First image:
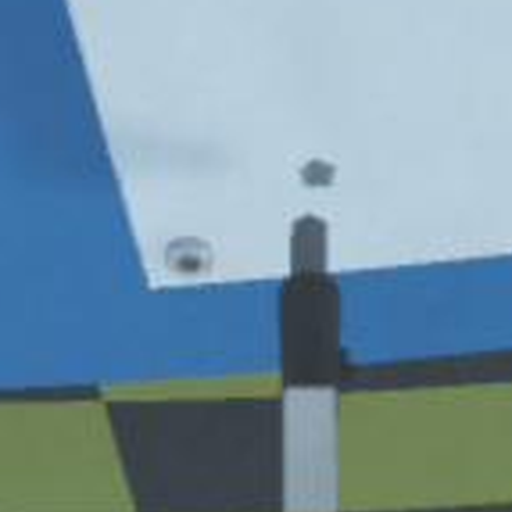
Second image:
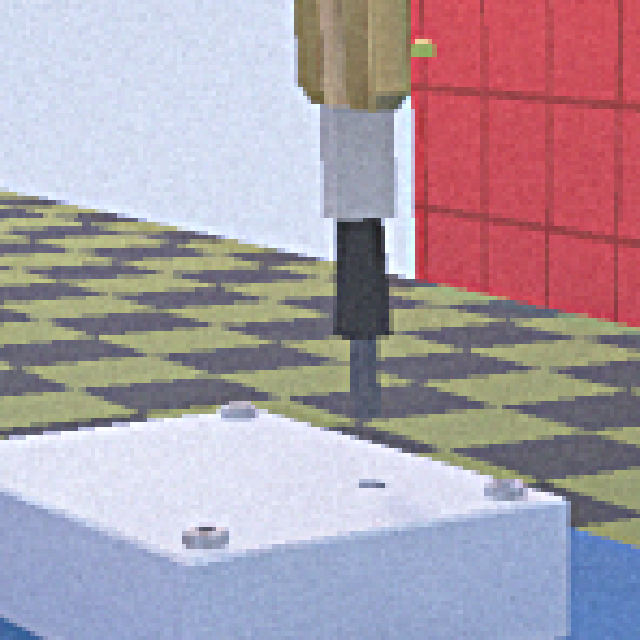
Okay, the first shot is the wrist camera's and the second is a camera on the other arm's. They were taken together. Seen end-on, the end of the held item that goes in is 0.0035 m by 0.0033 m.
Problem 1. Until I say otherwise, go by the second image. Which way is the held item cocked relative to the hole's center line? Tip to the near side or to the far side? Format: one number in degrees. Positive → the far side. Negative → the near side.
+0.7
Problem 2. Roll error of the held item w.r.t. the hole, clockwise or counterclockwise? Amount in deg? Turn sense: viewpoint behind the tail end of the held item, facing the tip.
Unclear from this view: somewhere between 25.0 degrees clockwise and 6.0 degrees counterclockwise. I'd look again from closer, or from another side.
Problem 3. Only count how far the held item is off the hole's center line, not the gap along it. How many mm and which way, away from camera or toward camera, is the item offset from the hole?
1 mm toward the camera.
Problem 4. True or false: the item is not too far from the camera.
True
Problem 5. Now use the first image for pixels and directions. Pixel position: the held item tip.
[309, 225]
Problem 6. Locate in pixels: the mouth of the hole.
[316, 175]
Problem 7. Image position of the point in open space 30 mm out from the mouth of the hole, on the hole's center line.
[323, 413]
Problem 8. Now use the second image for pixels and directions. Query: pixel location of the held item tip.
[365, 416]
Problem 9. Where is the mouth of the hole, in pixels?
[373, 484]
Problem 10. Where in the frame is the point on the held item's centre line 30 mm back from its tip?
[357, 149]
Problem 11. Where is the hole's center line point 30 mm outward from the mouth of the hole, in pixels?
[365, 226]
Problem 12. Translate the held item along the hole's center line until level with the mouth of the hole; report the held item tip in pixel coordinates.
[367, 486]
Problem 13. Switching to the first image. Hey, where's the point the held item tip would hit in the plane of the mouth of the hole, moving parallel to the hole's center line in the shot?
[308, 166]
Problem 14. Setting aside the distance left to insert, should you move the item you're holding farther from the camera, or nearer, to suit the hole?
Farther
